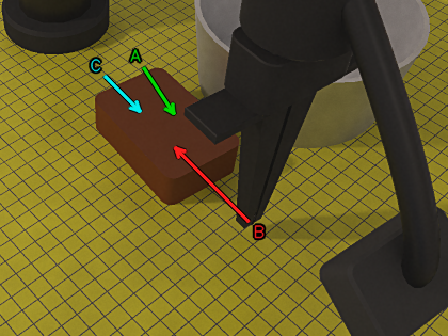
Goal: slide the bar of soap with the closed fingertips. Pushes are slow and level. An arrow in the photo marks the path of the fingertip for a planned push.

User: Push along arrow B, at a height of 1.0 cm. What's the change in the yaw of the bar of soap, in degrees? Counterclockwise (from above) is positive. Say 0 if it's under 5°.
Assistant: 0
